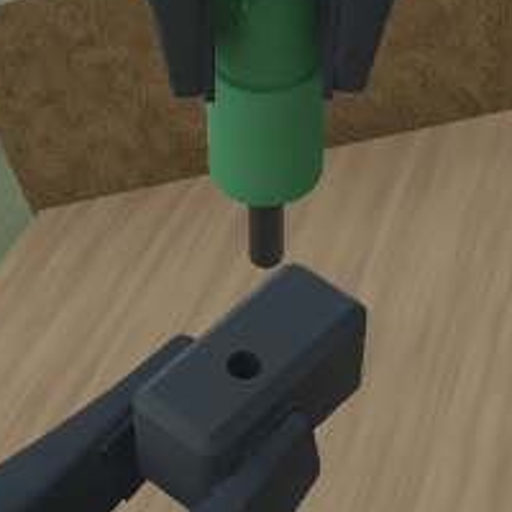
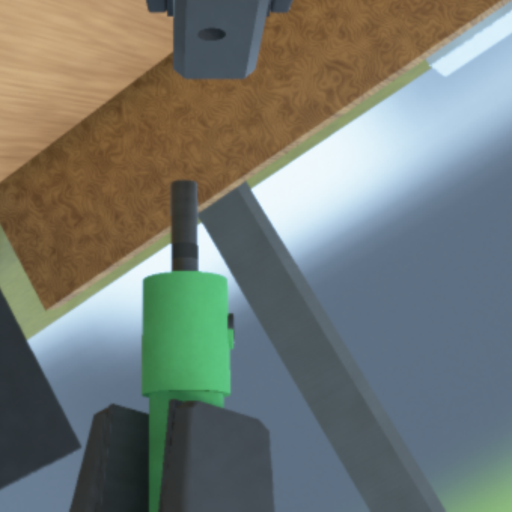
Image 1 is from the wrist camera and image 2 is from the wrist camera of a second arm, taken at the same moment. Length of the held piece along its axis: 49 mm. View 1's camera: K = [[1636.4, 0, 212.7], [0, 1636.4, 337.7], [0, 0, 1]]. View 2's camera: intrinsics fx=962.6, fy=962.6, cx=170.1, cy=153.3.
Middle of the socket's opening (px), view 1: [244, 365]
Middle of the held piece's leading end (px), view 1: [266, 255]
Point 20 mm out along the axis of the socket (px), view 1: [244, 263]
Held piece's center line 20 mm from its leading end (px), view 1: [265, 133]
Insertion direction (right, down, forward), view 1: [0.01, 0.63, 0.77]
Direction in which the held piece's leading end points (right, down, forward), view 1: [0.03, 0.62, 0.78]
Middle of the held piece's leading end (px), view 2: [183, 183]
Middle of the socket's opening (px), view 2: [211, 34]
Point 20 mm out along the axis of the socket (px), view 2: [213, 149]
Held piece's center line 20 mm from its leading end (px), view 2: [185, 313]
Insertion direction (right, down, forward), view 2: [0.00, -0.94, 0.33]
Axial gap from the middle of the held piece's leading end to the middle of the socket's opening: 26.1 mm
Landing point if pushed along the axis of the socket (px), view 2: [183, 30]
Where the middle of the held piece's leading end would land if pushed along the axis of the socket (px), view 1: [263, 390]
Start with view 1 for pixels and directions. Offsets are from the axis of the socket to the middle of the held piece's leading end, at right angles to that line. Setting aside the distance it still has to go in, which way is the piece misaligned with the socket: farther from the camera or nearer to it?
Nearer
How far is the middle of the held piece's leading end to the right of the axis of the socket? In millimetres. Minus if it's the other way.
+2.6
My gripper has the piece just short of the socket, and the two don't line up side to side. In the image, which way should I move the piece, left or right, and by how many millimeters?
Left, 2.6 mm
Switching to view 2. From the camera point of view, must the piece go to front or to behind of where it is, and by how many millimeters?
To behind, 1.6 mm
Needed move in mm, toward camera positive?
-1.6 mm
